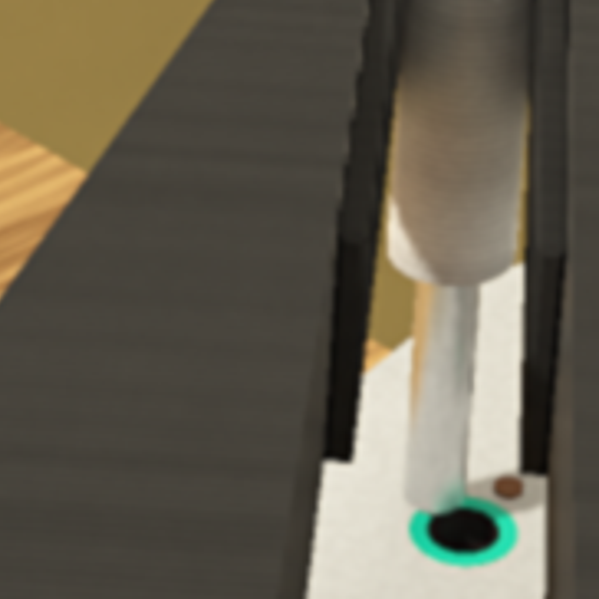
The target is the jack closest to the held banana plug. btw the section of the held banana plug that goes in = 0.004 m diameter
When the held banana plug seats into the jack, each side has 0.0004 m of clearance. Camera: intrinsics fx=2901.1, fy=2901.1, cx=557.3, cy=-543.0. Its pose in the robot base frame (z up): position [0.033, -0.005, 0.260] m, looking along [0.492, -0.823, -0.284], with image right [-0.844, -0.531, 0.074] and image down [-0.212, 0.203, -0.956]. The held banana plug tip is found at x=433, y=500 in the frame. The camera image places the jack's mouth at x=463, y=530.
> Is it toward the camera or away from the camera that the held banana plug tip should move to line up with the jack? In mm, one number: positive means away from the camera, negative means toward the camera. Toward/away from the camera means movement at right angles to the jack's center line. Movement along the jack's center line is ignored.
-1.4

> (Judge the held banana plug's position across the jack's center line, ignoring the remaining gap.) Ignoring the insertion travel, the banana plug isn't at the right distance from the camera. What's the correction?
Bring it closer to the camera.

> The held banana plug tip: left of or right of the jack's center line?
left

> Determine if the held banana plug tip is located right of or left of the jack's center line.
left

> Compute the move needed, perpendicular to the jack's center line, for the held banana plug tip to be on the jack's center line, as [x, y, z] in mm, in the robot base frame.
[-2.5, 0.1, 0.0]

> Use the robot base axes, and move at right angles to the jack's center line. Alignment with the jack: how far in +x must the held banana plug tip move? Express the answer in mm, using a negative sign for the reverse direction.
-2.5

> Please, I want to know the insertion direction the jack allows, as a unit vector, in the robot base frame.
[0.00, 0.00, -1.00]

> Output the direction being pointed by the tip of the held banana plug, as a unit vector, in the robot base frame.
[0.00, 0.00, -1.00]

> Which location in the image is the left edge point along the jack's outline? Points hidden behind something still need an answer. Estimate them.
x=425, y=528

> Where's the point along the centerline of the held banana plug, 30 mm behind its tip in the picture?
x=464, y=76

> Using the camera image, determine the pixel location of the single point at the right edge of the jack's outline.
x=500, y=533

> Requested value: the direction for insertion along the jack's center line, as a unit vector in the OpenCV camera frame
[-0.07, 0.96, 0.28]

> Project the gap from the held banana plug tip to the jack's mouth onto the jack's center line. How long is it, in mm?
1.0 mm

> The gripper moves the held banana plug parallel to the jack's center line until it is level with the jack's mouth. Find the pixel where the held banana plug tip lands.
x=432, y=514
